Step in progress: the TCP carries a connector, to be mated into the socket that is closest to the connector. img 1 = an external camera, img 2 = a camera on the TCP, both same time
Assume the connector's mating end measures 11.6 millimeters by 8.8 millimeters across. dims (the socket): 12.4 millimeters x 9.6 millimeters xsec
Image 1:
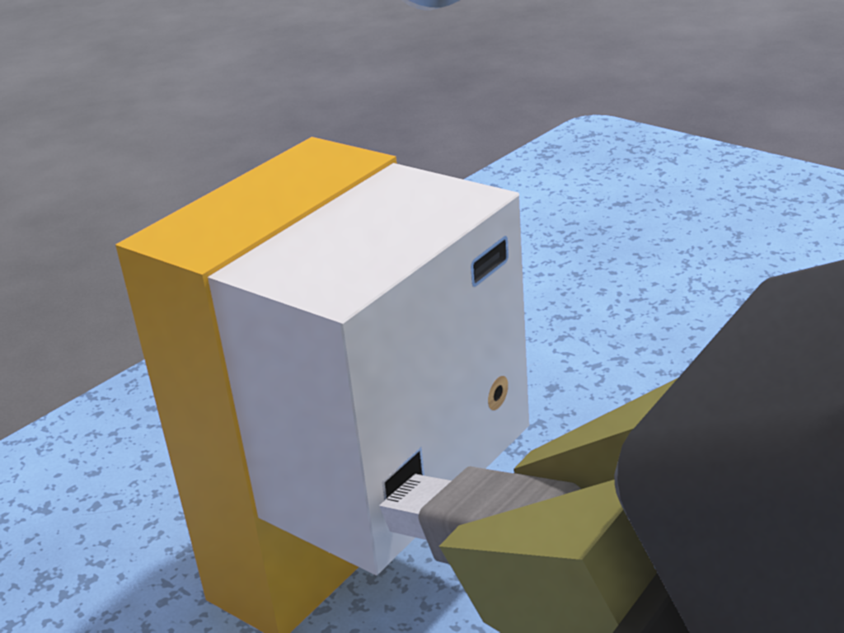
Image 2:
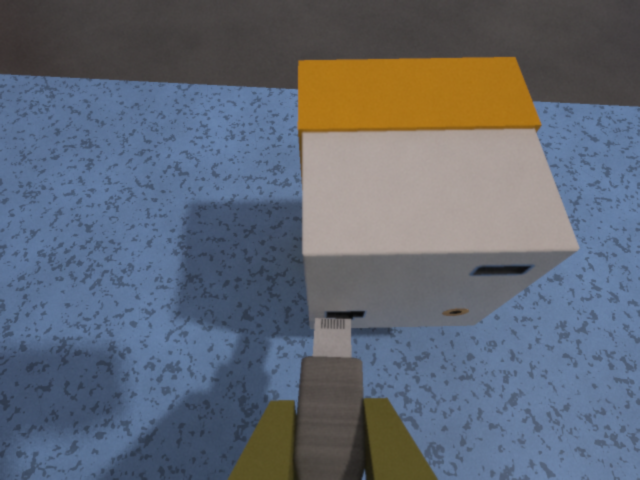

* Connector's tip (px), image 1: [401, 502]
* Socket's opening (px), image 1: [403, 479]
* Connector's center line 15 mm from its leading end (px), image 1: [452, 512]
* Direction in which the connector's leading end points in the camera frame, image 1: [-0.69, -0.02, 0.72]
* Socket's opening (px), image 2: [345, 314]
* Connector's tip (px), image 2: [332, 323]
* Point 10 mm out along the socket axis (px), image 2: [346, 345]
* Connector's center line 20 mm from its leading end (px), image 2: [331, 382]
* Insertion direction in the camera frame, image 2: [-0.02, -0.89, 0.46]
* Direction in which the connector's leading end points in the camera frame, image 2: [0.05, -0.71, 0.70]
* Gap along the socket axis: 2.3 mm
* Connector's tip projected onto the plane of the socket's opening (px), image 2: [332, 316]
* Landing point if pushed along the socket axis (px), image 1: [393, 498]
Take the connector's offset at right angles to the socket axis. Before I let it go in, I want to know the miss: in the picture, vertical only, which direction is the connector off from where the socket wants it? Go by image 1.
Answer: Down
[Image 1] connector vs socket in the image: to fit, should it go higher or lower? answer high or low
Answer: high
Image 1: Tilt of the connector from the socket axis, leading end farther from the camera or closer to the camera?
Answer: Farther
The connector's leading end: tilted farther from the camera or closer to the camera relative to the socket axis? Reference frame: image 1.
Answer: Farther
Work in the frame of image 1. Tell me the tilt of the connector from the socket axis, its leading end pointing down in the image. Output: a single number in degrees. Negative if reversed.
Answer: 8
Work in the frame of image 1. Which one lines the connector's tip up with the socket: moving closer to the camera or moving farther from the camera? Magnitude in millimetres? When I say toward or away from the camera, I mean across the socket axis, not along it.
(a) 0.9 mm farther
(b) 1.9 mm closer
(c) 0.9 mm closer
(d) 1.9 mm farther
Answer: a
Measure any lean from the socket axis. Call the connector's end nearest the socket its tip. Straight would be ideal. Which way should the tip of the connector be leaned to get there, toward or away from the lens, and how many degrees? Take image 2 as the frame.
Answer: Toward the lens, 18°
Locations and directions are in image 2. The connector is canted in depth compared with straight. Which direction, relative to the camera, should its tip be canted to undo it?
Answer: Toward the camera
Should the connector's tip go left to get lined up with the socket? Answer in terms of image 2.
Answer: No
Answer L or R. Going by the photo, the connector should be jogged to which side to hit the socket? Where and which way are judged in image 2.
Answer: R
